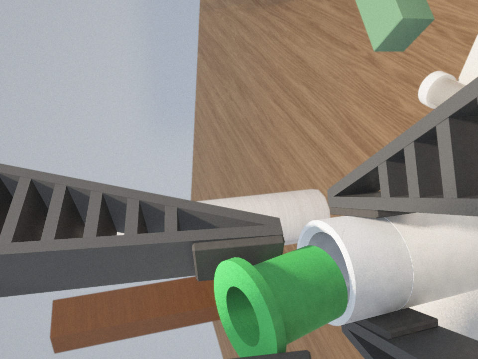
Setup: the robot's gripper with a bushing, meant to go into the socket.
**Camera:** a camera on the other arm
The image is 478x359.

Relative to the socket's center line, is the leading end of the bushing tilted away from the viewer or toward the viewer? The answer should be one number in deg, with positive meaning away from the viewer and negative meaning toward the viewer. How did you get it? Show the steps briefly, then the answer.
If it were straight, the bushing would be seen about 61° from end-on
It's seen about 54° from end-on
Its tail end leans 61 - 54 = 7° toward the viewer, so its leading end points away from the viewer
Answer: 7
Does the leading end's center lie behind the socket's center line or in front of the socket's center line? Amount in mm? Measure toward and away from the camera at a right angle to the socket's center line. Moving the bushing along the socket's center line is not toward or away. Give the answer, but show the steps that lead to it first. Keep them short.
Leading end at [319, 281], socket at [321, 272]
Gap along the axis ≈ 2.8 mm
Pushed straight in, it lands at [330, 279]
Its miss has a component of 6.9 px toward the viewer
Scale that way ≈ 2.33 px/mm
Offset = 6.9 / 2.33 = 3.0 mm
Answer: in front, 3.0 mm
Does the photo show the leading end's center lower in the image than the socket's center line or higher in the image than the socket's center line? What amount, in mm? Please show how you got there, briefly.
Leading end at [319, 281], socket at [321, 272]
Gap along the axis ≈ 2.8 mm
Pushed straight in, it lands at [330, 279]
Its miss has a component of 8.9 px toward the bottom of the picture
Scale that way ≈ 4.73 px/mm
Offset = 8.9 / 4.73 = 1.9 mm
Answer: lower, 1.9 mm
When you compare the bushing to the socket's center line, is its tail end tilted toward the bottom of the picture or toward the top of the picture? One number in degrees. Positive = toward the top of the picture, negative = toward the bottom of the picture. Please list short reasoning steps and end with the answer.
Leading end at [319, 281]
10 mm back along its center line: [282, 298]
If it were straight, that would be at [277, 290]
The difference has a component of 8.3 px toward the bottom of the picture
At about 5.15 px/mm, that's 8.3 / 5.15 = 1.6 mm
Its tail end leans asin(1.6 / 10) = 9° that way, so its leading end points toward the top of the picture
Answer: -9
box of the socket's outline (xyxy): [301, 232, 345, 312]
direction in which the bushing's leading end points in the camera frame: [0.85, -0.20, 0.50]
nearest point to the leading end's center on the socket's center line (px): [310, 274]
